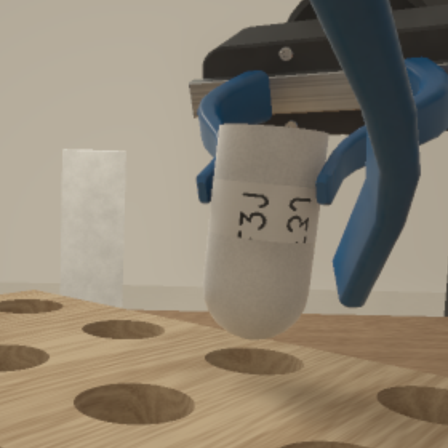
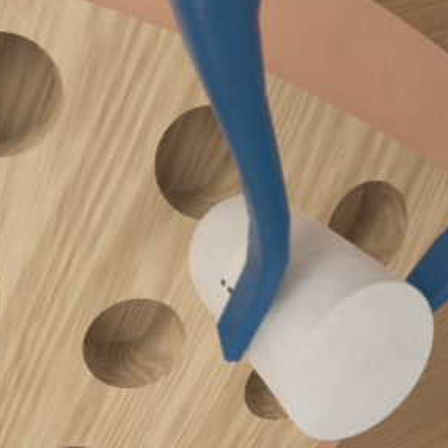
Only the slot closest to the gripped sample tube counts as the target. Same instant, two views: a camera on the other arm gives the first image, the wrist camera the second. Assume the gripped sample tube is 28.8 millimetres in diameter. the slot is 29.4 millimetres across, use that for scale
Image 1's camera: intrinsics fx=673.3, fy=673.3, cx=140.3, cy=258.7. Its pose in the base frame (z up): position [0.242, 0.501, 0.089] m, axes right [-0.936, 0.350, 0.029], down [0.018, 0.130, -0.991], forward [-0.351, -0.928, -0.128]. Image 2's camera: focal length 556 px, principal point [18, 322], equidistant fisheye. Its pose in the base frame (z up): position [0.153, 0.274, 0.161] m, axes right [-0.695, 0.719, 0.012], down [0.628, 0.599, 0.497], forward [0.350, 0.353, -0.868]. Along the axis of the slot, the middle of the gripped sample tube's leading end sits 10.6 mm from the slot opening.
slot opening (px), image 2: [212, 164]
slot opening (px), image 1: [253, 360]
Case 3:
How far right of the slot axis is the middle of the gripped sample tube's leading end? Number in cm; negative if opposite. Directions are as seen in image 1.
-0.2
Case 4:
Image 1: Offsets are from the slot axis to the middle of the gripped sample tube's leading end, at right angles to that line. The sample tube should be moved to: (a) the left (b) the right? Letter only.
b
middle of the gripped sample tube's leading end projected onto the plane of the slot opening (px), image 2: [214, 222]
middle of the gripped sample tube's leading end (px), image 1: [249, 337]
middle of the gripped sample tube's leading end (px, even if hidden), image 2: [228, 237]
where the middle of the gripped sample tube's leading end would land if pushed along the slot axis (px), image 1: [247, 374]
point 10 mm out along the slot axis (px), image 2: [226, 174]
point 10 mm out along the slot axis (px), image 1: [255, 327]
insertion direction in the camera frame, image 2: [-0.01, -0.50, 0.87]
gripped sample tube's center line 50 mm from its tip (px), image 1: [270, 155]
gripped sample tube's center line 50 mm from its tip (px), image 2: [344, 345]
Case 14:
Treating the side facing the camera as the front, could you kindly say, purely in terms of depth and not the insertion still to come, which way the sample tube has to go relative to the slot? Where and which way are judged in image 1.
Toward the back
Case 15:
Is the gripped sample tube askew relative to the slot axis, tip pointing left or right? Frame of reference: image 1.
left
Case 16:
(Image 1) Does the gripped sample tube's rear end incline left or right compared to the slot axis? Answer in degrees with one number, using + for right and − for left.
+4
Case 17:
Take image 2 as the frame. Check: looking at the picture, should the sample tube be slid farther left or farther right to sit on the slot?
Farther left
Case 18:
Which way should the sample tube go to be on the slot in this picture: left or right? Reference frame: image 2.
left
